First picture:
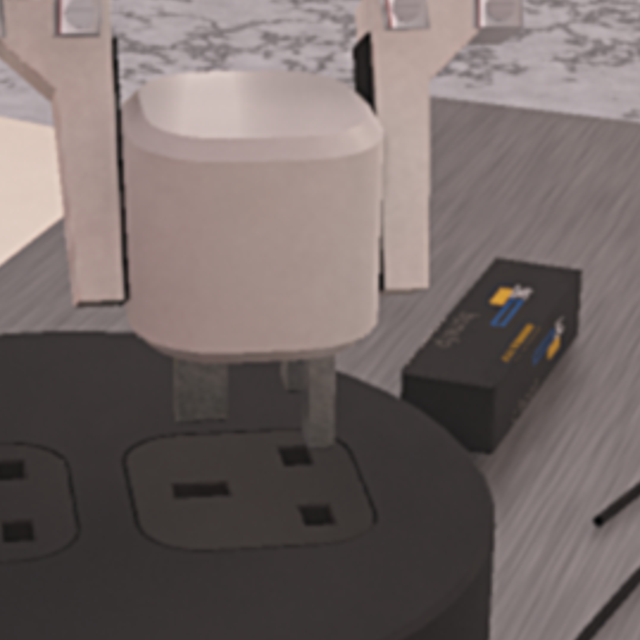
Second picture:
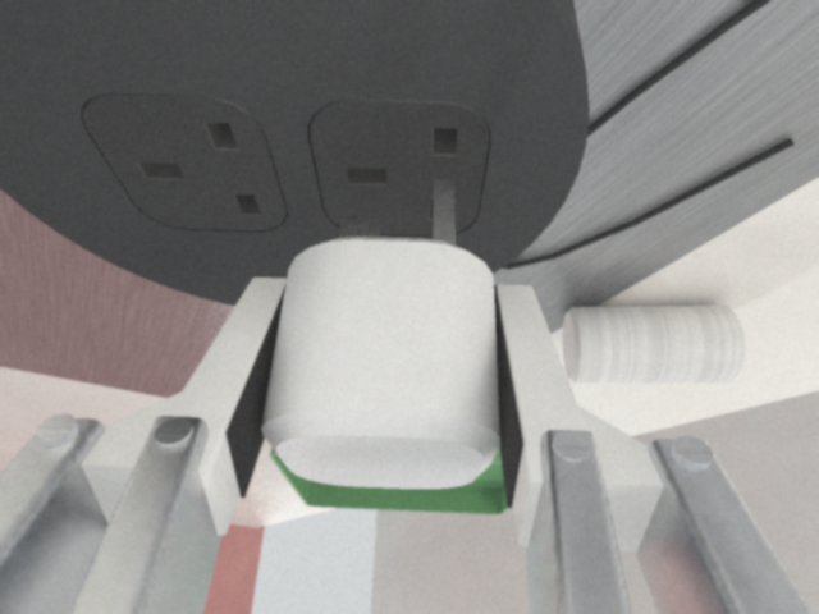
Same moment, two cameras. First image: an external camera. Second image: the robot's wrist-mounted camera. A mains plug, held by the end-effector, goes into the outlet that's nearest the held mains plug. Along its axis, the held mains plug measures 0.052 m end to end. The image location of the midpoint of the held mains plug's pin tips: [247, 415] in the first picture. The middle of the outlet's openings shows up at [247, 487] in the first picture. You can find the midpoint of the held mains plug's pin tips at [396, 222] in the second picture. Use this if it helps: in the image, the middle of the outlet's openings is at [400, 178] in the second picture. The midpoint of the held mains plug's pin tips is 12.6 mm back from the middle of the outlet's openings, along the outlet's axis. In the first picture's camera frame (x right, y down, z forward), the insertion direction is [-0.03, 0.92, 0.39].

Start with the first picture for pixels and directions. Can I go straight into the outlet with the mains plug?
Yes. It's lined up and straight, so push it straight in.
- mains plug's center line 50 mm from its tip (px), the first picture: [250, 114]
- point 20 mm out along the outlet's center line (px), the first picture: [248, 373]
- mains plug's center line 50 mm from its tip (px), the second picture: [382, 455]
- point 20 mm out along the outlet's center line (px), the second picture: [395, 250]
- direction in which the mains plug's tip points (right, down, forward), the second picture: [0.04, -0.87, 0.50]
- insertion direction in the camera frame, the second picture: [0.04, -0.87, 0.50]
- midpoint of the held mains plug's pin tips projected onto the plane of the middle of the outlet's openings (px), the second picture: [399, 178]
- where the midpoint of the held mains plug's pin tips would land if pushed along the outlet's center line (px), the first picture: [246, 487]
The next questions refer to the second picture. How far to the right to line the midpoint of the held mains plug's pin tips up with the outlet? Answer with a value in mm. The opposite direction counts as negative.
0.1
